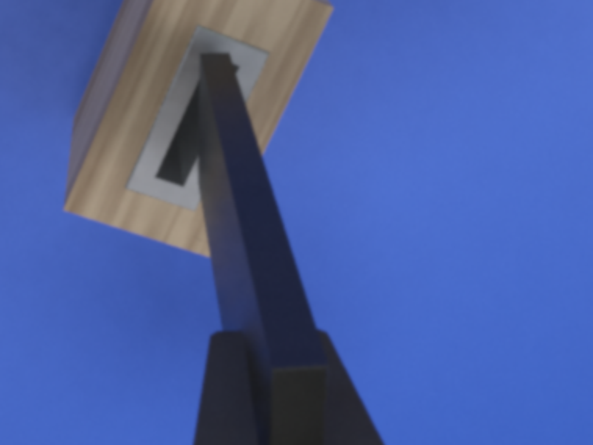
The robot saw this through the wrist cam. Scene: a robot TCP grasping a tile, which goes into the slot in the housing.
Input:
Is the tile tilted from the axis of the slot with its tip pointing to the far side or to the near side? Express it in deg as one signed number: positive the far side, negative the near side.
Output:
0
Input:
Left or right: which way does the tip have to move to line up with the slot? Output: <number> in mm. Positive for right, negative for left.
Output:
-3.5
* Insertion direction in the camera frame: [-0.11, -0.30, 0.95]
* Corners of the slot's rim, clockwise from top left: (210, 54), (240, 66), (183, 187), (154, 177)
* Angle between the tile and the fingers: 6°
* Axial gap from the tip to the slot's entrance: 3.7 mm
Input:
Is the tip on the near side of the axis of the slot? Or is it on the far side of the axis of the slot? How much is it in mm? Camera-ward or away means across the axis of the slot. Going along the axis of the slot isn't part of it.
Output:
Near side, 1.8 mm
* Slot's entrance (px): (196, 122)
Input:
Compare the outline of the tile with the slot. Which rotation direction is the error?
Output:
Counterclockwise
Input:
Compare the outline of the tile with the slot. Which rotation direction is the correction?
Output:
Clockwise
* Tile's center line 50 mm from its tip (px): (244, 256)
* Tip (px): (213, 118)
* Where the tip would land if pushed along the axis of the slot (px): (211, 111)
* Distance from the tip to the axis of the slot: 4.0 mm
